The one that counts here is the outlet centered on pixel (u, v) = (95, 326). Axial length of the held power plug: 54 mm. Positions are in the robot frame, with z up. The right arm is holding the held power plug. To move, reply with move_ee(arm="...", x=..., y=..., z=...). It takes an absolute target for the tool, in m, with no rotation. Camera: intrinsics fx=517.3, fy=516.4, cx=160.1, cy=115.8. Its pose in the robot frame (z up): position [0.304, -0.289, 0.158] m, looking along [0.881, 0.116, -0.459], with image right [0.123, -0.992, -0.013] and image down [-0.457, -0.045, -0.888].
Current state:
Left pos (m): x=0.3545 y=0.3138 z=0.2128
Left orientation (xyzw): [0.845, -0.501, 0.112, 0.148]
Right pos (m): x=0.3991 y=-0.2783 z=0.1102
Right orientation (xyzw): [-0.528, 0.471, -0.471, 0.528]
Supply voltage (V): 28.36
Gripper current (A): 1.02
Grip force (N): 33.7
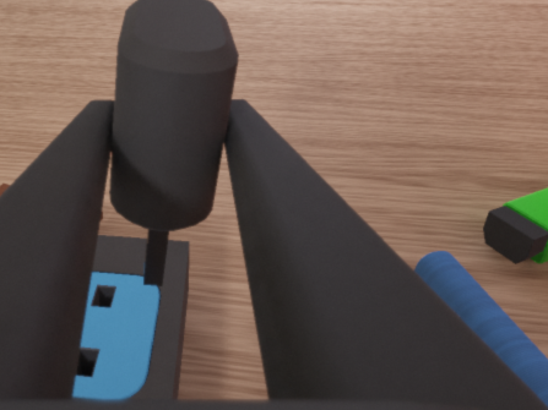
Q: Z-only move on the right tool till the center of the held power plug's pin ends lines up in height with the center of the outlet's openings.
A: move_ee(arm="right", x=0.3991, y=-0.2783, z=0.0749)

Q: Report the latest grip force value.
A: 33.7 N
